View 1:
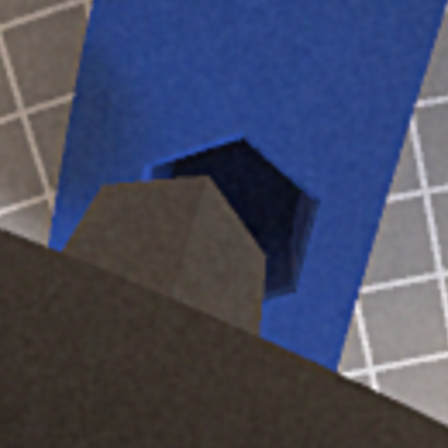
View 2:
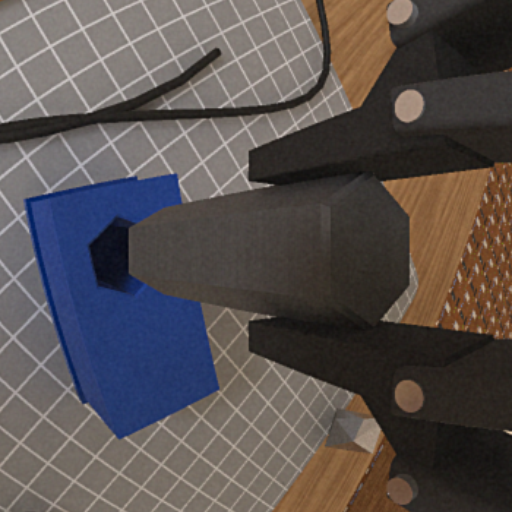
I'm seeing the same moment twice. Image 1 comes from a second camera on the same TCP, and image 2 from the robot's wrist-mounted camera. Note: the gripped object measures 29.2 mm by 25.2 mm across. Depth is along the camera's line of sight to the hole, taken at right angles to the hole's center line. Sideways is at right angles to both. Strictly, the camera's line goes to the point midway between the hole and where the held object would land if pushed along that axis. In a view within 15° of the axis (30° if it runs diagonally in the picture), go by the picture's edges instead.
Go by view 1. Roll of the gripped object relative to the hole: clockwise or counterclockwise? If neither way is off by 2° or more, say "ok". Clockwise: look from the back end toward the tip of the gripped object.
Clockwise

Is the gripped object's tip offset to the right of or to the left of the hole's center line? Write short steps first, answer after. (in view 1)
Tip at (164, 261), hole at (221, 228)
Gap along the axis ≈ 17.5 mm
Pushed straight in, it lands at (178, 231)
Its miss has a component of 39.6 px left
Scale that way ≈ 6.25 px/mm
Offset = 39.6 / 6.25 = 6.3 mm
=> Left

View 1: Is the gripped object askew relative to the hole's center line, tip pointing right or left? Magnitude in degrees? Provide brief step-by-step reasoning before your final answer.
Tip at (164, 261)
10 mm back along its center line: (155, 287)
If it were straight, that would be at (154, 281)
The difference has a component of 2.3 px right
At about 7.4 px/mm, that's 2.3 / 7.4 = 0.3 mm
Its back end leans asin(0.3 / 10) = 2° that way, so its tip points left
=> 2° left

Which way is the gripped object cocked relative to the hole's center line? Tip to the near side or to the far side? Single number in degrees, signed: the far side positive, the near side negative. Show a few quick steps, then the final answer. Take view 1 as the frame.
Tip at (164, 261)
10 mm back along its center line: (155, 287)
If it were straight, that would be at (154, 281)
The difference has a component of 5.4 px to the far side
At about 7.05 px/mm, that's 5.4 / 7.05 = 0.8 mm
Its back end leans asin(0.8 / 10) = 5° that way, so its tip points to the near side
=> -5
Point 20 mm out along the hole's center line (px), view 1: (211, 262)
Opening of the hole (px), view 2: (126, 256)
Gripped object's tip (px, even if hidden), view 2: (162, 251)
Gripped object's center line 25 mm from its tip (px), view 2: (198, 251)
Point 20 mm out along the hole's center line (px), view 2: (149, 262)
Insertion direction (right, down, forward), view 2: [-0.69, -0.07, 0.72]
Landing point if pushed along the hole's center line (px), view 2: (141, 247)
